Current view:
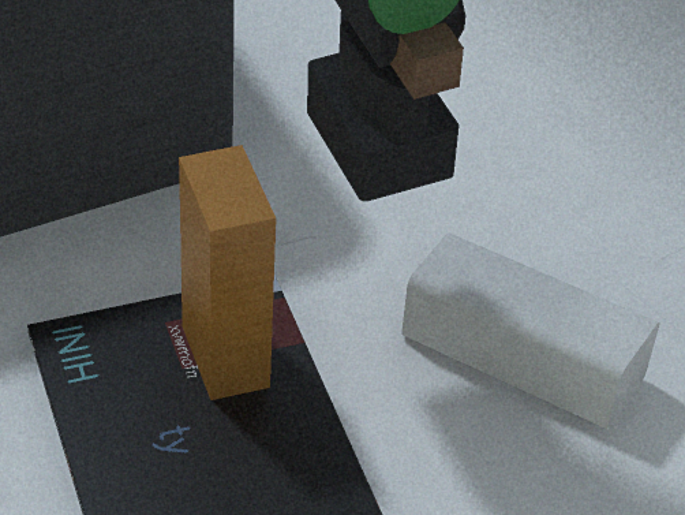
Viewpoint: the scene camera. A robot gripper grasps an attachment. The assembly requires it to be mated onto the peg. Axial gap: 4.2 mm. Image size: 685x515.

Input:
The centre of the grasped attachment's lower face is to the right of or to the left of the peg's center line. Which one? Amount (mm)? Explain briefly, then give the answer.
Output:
Lower end at (378, 143), peg at (226, 187)
Gap along the axis ≈ 4.2 mm
Pushed straight on, it lands at (377, 158)
Its miss has a component of 149.2 px right
Scale that way ≈ 4.7 px/mm
Offset = 149.2 / 4.7 = 31.7 mm
Final answer: Right, 31.7 mm

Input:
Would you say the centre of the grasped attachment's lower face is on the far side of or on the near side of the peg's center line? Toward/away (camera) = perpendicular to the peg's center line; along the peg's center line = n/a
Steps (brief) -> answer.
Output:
Lower end at (378, 143), peg at (226, 187)
Gap along the axis ≈ 4.2 mm
Pushed straight on, it lands at (377, 158)
Its miss has a component of 34.2 px to the far side
Scale that way ≈ 3.09 px/mm
Offset = 34.2 / 3.09 = 11.1 mm
Final answer: Far side

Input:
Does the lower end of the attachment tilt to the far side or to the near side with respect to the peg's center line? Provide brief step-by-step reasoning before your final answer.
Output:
Lower end at (378, 143)
20 mm back along its center line: (383, 69)
If it were straight, that would be at (385, 67)
The difference has a component of 2.1 px to the near side
At about 3.03 px/mm, that's 2.1 / 3.03 = 0.7 mm
Its top leans asin(0.7 / 20) = 2° that way, so its lower end points to the far side
Final answer: Far side

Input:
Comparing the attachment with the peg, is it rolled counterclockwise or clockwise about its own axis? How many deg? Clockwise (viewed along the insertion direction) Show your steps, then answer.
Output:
Across its lower end, its midline runs from (332, 156) to (425, 130)
Matched to the peg, that would run from (331, 154) to (426, 132)
So it's rolled about 3° counterclockwise
Final answer: Counterclockwise, 3°
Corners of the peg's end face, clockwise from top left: (178, 157), (242, 144), (276, 218), (210, 231)
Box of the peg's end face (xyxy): [178, 144, 276, 231]
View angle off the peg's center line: 49°
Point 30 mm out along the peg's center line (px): (227, 73)
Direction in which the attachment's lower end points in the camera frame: [0.07, 0.63, 0.77]
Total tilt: 3°
